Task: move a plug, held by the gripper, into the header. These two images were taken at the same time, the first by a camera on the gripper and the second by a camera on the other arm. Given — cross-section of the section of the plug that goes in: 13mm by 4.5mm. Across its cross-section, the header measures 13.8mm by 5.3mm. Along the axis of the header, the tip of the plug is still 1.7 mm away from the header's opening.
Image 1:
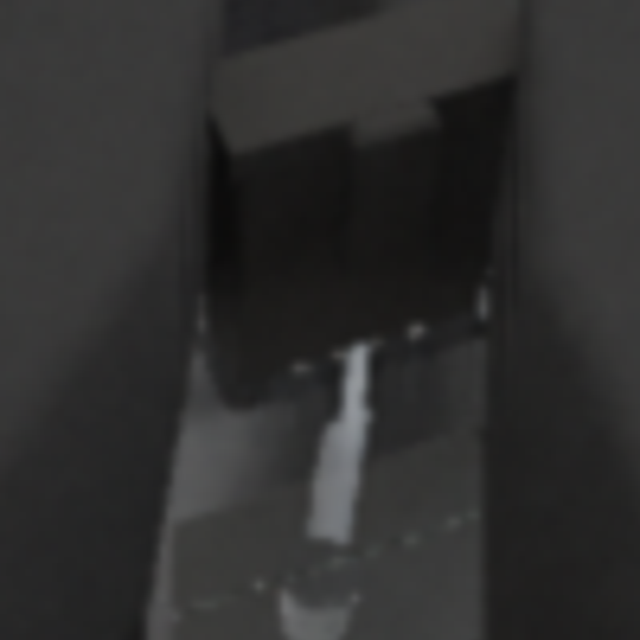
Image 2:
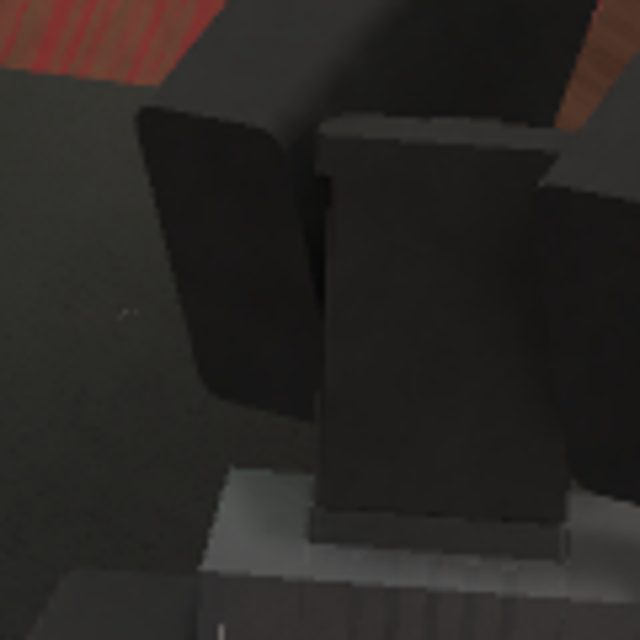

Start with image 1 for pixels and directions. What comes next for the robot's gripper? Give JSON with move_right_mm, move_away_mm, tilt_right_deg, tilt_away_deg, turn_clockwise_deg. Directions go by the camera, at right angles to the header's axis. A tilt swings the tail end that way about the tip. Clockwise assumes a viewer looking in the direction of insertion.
{"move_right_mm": 0.0, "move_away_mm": 0.0, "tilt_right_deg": 0, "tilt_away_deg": 0, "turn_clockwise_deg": 0}
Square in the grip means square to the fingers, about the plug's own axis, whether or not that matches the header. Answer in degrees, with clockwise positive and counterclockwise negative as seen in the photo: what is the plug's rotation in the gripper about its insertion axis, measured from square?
-26°
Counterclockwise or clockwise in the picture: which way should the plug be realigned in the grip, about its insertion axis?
clockwise
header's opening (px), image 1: (341, 333)
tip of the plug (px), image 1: (342, 314)
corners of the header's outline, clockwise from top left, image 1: (190, 331), (449, 253), (492, 335), (228, 417)
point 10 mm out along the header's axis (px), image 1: (352, 214)
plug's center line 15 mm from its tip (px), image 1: (361, 129)
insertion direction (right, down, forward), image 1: [-0.07, 0.72, 0.69]
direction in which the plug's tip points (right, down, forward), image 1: [-0.07, 0.71, 0.70]
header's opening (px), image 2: (437, 533)
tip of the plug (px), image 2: (440, 502)
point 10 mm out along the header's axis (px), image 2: (450, 350)
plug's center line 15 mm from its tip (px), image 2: (461, 222)
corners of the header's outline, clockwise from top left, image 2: (308, 505), (568, 524), (570, 562), (301, 542)
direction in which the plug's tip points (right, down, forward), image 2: [-0.07, 0.95, 0.30]
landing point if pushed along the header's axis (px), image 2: (437, 533)
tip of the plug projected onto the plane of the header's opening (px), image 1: (341, 333)
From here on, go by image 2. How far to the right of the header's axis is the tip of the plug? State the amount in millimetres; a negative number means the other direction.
0.0
